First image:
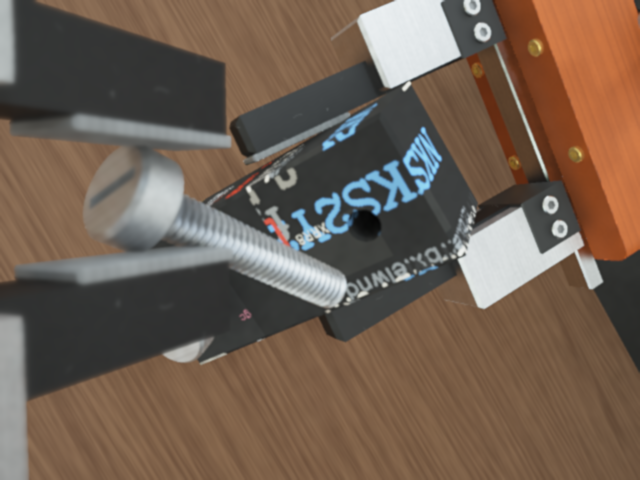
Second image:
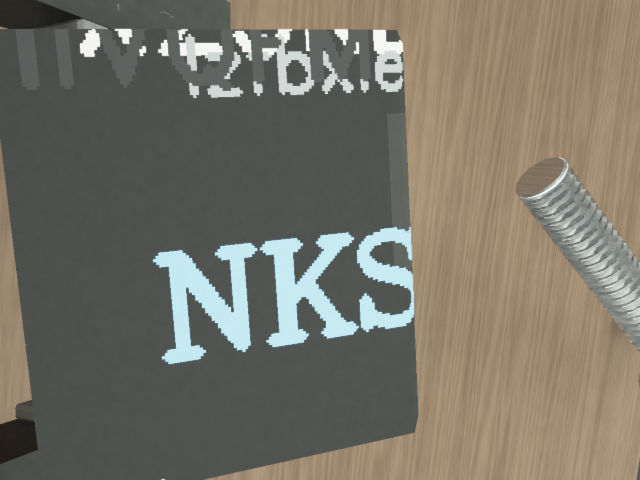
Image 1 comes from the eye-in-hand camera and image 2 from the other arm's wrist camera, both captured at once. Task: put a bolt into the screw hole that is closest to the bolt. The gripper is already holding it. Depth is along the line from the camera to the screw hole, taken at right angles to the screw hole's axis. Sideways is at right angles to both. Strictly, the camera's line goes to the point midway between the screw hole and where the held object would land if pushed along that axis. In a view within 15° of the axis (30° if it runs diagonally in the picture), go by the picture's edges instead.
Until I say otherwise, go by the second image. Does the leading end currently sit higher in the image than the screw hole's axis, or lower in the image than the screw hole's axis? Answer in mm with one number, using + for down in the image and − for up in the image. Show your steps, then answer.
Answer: Leading end at (539, 175), screw hole at (348, 204)
Gap along the axis ≈ 28.2 mm
Pushed straight in, it lands at (346, 192)
Its miss has a component of 12.2 px up in the image
Scale that way ≈ 8.25 px/mm
Offset = 12.2 / 8.25 = 1.5 mm
So: -1.5
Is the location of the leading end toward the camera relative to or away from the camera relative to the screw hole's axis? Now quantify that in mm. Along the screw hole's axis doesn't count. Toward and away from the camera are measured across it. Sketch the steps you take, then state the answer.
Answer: The second image: leading end at (539, 175), screw hole at (348, 204)
The first image: leading end at (331, 289), screw hole at (364, 225)
Let g be the gap along the axis, d the offset away from the second image's camera, and s the offset downward in the second image
s ≈ -1.5 mm
In the second image it looks 26.2 mm out along the axis: 0.93 g - 0.36 d = 26.2
In the first image it looks 14.1 mm out along the axis: 0.46 g + 0.72 d - 0.51 s = 14.1
Solving: g = 28.3 mm, d = 0.4 mm
So: away, 0.4 mm
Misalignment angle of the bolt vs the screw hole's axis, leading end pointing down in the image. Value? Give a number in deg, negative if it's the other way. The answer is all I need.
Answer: -49
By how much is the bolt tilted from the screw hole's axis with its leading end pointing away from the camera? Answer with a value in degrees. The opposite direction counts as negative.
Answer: -9
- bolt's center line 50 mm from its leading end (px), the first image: (116, 190)
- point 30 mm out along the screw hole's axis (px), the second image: (553, 185)
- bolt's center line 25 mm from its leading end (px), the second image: (628, 295)
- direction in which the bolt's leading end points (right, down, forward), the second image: [-0.65, -0.68, -0.34]
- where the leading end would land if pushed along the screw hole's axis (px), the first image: (365, 231)
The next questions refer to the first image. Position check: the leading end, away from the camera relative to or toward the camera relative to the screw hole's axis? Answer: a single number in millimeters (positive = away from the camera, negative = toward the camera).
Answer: 1.2
